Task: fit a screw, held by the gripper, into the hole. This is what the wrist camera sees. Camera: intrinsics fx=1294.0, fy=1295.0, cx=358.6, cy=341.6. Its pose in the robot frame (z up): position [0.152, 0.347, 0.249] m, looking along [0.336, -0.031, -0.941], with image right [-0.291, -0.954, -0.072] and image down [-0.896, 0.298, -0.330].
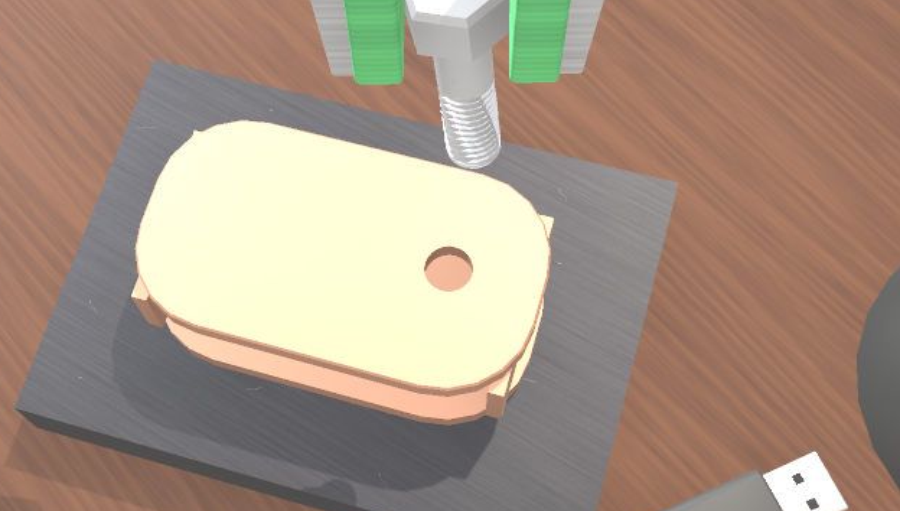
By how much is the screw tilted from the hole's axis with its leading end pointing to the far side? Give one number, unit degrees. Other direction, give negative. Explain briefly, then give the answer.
If it were straight, the screw would be seen about 28° from end-on
It's seen about 38° from end-on
Its top leans 38 - 28 = 10° to the far side, so its leading end points to the near side
Final answer: -10
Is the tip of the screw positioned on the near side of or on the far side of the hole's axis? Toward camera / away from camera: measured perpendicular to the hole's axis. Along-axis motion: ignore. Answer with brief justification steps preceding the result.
Leading end at (473, 148), hole at (448, 268)
Gap along the axis ≈ 43.2 mm
Pushed straight in, it lands at (471, 263)
Its miss has a component of 5.5 px to the far side
Scale that way ≈ 5.23 px/mm
Offset = 5.5 / 5.23 = 1.1 mm
Final answer: far side
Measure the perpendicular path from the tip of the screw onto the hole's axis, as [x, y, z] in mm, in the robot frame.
[0.3, 4.1, 0.0]
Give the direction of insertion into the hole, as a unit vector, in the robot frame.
[0.00, 0.00, -1.00]
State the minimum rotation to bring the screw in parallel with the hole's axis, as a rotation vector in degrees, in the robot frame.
[1, -11, 0]
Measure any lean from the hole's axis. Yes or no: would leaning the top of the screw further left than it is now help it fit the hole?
no
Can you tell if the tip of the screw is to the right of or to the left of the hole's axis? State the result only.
right
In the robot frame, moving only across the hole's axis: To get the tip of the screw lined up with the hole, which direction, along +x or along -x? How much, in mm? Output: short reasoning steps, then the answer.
Move right ≈ -4.0 mm, along [-0.32, -0.95, 0.00]
Move to the far side ≈ -1.1 mm, along [0.95, -0.32, 0.00]
x: -4.0 × -0.32 + -1.1 × 0.95 = 0.2 mm
Final answer: +x, 0.2 mm
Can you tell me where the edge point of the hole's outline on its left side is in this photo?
(424, 268)
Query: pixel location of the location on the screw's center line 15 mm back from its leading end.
(465, 79)
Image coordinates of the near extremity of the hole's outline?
(448, 291)
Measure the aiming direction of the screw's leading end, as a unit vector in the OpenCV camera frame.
[0.15, 0.49, 0.86]
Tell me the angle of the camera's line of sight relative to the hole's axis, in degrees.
22 deg
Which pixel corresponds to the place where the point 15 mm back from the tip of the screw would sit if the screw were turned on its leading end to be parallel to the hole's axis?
(475, 95)
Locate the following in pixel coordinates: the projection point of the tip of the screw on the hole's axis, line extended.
(446, 155)
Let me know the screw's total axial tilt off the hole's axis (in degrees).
11 deg
